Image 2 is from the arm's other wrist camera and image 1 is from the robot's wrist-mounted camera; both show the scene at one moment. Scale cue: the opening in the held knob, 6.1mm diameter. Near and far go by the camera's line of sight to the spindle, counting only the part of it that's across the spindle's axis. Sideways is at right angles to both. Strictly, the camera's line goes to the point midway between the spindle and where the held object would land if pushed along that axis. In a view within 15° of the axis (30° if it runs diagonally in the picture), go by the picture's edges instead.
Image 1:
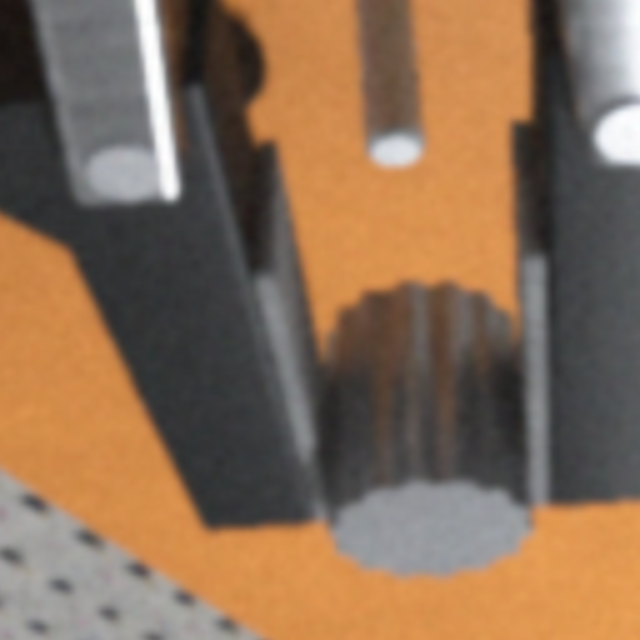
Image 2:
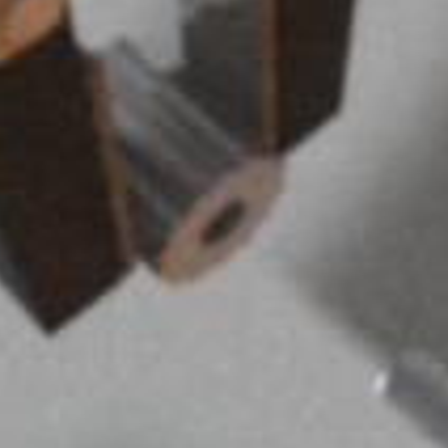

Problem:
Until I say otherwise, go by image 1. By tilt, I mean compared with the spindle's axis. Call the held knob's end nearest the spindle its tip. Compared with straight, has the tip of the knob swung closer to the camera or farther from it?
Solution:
farther

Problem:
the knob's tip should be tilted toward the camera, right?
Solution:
yes

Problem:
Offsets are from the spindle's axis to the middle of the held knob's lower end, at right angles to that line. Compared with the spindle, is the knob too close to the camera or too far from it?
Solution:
Too close

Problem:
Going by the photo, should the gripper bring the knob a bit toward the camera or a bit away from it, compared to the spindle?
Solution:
A bit away from the camera, 2.5 mm.

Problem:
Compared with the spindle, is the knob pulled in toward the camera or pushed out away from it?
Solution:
Pulled in

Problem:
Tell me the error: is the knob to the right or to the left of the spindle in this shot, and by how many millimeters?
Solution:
To the right, 1.0 millimeters
